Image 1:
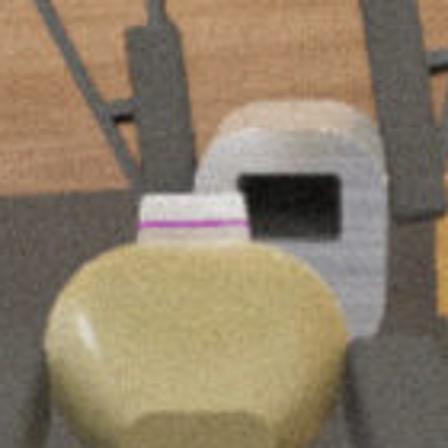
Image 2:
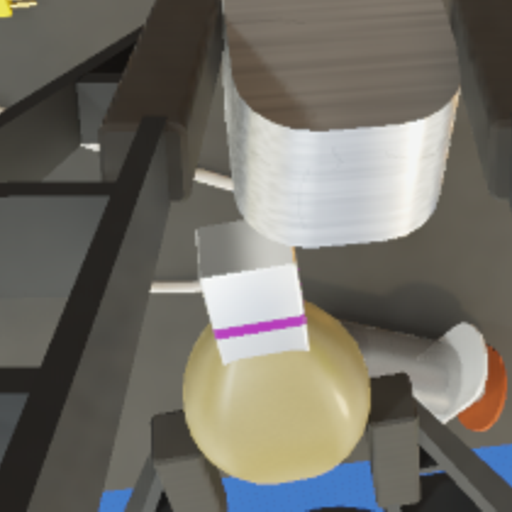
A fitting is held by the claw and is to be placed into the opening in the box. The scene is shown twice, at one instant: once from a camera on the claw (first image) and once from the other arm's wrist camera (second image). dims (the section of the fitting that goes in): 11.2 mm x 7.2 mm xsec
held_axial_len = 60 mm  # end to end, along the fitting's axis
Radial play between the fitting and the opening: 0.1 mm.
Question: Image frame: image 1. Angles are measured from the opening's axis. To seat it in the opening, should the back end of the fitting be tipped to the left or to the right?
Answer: left

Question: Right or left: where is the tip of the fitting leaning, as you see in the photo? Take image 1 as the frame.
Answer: left

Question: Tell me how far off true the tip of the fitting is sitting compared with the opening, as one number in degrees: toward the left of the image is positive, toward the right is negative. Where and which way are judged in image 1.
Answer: 7°

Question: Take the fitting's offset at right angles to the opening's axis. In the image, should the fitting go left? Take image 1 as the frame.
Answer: No

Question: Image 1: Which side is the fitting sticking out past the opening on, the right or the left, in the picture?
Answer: left

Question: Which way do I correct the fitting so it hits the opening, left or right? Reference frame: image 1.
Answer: right
